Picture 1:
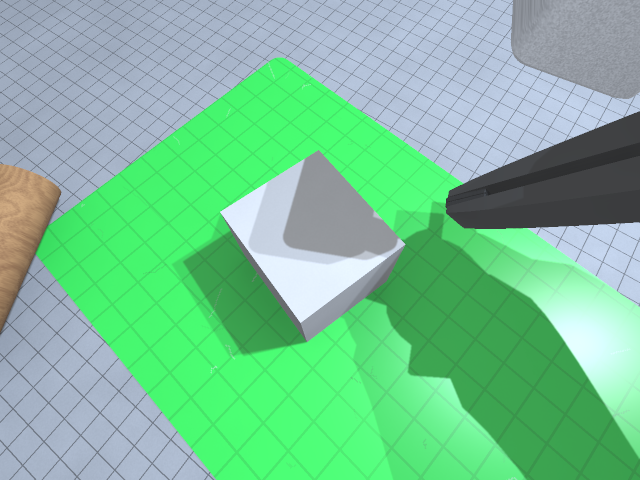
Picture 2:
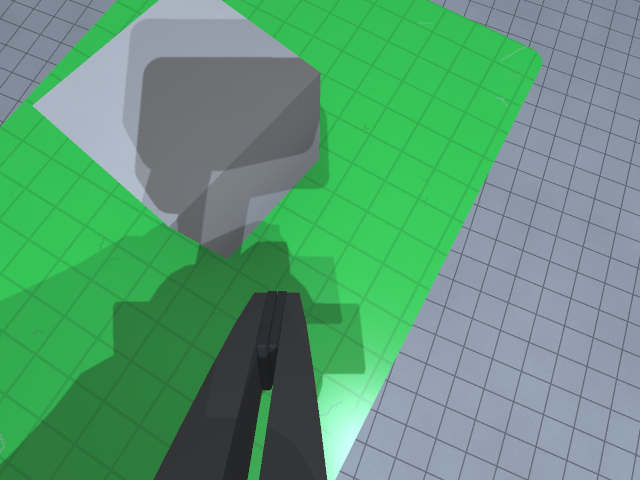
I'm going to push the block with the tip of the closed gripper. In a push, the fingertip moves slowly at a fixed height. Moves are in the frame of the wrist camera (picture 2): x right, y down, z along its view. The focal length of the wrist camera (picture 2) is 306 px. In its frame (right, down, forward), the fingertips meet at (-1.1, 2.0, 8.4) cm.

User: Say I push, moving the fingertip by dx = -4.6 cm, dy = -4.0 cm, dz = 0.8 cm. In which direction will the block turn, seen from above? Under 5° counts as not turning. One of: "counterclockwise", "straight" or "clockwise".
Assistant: clockwise
